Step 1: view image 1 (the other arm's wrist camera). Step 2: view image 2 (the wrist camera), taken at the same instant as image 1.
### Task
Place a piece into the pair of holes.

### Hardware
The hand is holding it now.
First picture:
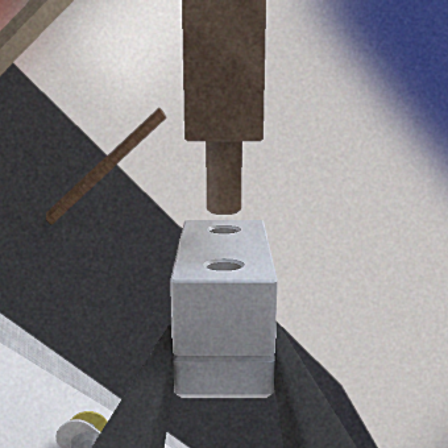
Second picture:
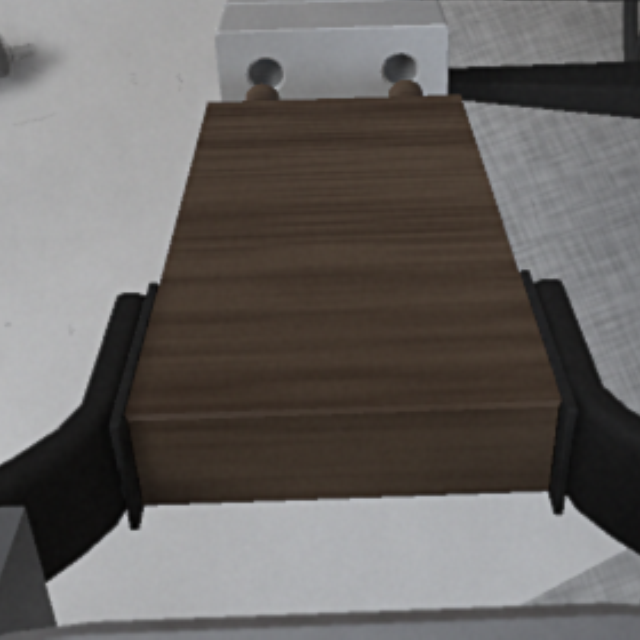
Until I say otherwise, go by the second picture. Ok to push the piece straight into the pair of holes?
Yes. It's lined up and straight, so slide it straight in.
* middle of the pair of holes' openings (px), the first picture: (223, 245)
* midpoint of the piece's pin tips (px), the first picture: (223, 196)
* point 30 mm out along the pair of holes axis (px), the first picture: (223, 92)
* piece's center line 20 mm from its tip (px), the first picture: (223, 92)
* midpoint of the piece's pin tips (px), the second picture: (334, 95)
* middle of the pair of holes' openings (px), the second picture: (333, 73)
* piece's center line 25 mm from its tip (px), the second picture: (336, 165)
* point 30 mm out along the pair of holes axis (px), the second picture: (335, 149)
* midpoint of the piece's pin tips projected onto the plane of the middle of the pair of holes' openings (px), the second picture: (333, 73)
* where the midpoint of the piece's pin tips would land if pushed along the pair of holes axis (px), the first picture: (223, 245)
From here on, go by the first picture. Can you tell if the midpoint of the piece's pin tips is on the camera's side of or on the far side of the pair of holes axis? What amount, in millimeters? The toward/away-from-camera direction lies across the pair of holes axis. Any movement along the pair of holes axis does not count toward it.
0.0 mm
